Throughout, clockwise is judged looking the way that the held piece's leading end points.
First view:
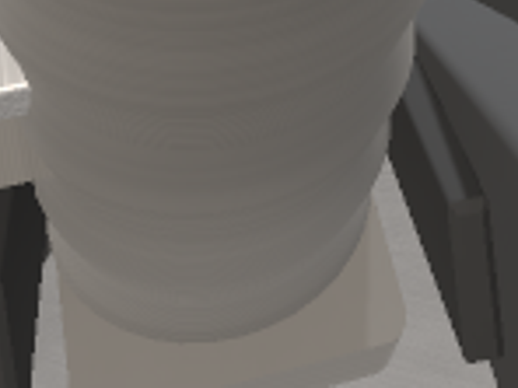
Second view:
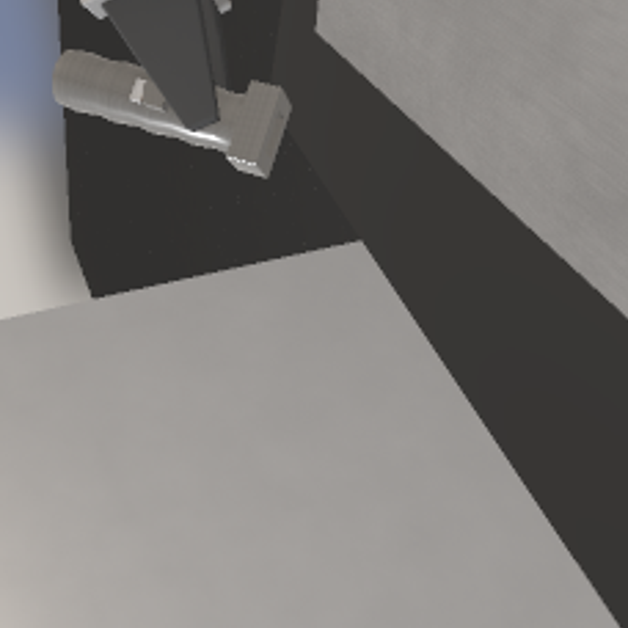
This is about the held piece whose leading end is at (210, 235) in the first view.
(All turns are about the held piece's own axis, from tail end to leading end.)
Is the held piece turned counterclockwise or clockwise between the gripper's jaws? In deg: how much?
Counterclockwise, 4.4°
